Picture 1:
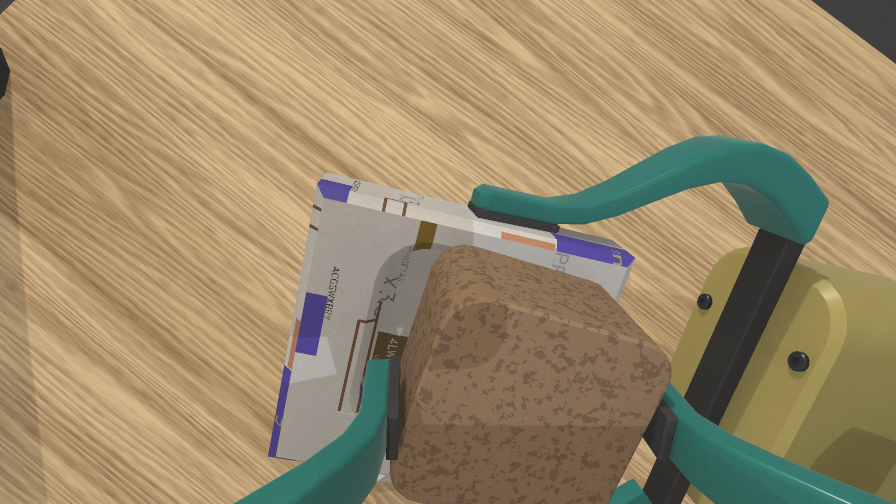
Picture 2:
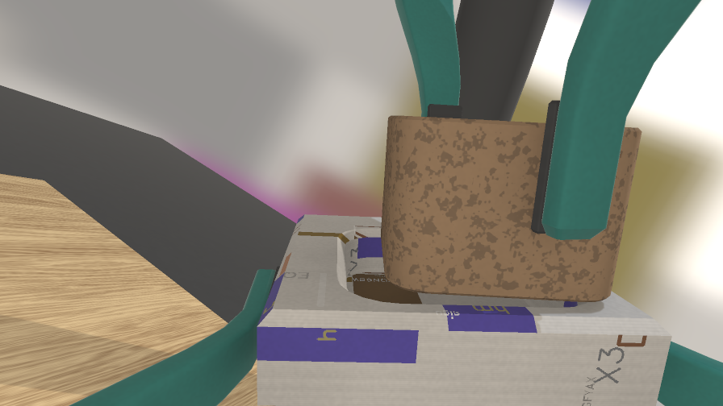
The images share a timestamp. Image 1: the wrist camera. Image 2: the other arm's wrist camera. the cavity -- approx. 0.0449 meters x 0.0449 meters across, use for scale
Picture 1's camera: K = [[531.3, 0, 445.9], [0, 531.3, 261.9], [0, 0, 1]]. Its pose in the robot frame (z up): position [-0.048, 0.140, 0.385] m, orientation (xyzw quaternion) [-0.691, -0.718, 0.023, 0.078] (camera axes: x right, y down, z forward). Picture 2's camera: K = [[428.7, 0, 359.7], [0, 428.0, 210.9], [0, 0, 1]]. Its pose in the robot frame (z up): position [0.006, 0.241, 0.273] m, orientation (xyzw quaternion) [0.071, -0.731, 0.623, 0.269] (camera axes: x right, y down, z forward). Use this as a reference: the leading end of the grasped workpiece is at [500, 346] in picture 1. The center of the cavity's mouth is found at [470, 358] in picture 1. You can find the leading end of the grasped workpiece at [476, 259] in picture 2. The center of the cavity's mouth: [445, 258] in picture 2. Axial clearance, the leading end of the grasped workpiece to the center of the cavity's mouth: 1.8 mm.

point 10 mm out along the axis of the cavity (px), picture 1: [475, 382]
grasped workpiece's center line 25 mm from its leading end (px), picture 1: [524, 413]
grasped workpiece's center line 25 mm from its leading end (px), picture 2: [490, 141]
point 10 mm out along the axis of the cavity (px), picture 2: [449, 215]
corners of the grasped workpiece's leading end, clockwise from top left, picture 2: [382, 230], [534, 238], [621, 304], [389, 291]
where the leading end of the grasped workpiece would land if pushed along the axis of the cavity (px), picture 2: [475, 267]
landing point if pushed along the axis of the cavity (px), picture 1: [499, 342]
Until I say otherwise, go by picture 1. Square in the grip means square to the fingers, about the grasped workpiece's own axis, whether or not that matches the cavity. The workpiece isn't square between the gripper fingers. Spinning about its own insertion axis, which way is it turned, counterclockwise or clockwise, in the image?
clockwise
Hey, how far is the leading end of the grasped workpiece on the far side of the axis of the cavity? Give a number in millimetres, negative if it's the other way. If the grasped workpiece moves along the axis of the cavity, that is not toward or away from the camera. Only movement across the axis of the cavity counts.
-1.9
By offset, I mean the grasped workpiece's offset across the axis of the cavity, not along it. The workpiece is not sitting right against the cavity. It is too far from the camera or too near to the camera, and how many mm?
Too near to the camera, by 1.9 mm.
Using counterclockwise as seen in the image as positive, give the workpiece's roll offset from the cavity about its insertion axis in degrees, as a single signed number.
-3.9
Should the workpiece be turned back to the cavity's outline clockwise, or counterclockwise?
counterclockwise
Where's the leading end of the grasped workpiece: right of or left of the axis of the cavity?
right
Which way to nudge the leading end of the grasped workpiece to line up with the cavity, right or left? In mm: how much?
left, 7.3 mm
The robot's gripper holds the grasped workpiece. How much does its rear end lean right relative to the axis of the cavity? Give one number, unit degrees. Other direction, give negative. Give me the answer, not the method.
0.0
